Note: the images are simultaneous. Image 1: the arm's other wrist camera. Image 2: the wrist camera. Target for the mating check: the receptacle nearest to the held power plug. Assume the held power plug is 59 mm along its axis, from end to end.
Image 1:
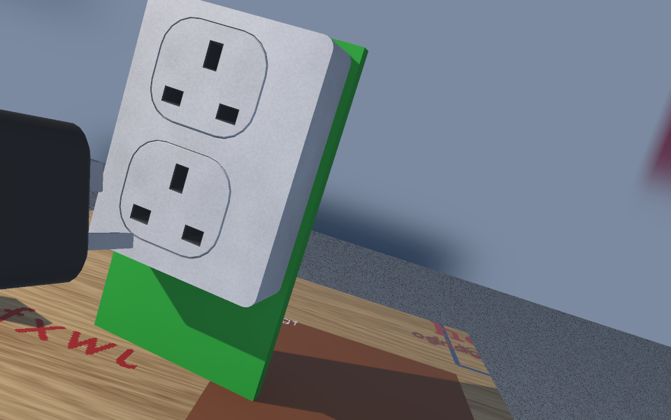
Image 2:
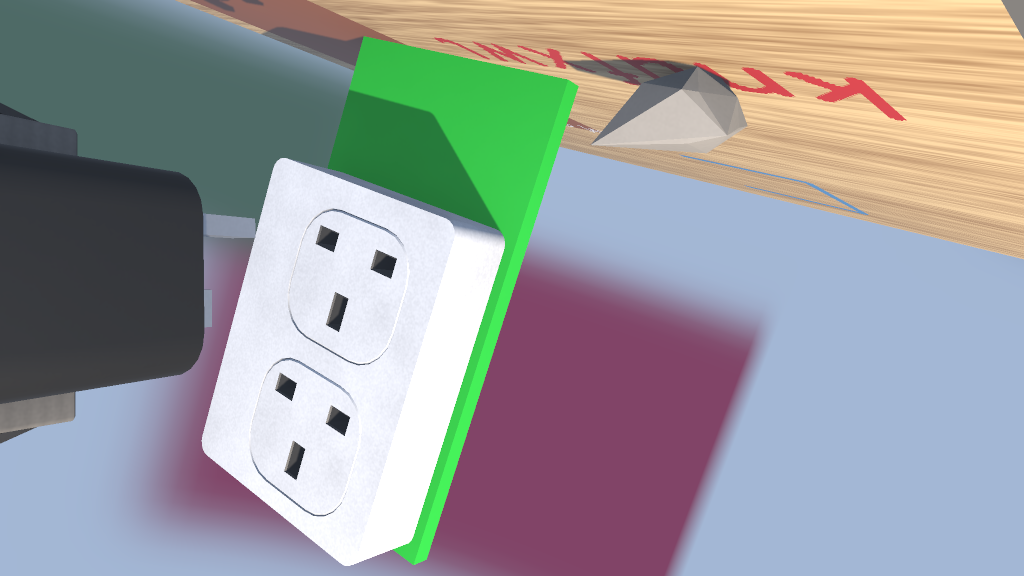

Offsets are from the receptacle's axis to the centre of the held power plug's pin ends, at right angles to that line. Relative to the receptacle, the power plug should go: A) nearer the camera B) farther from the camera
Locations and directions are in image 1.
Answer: B

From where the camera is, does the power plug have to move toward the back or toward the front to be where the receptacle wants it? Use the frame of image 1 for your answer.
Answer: back

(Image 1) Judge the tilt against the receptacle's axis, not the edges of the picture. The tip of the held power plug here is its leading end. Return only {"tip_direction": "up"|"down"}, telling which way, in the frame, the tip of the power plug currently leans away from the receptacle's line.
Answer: {"tip_direction": "down"}

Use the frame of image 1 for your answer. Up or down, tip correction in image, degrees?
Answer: Up 4°

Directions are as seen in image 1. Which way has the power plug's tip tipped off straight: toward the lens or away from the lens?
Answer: Toward the lens, by 10°.

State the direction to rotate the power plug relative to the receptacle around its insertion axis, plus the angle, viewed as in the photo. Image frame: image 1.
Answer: clockwise, 19°
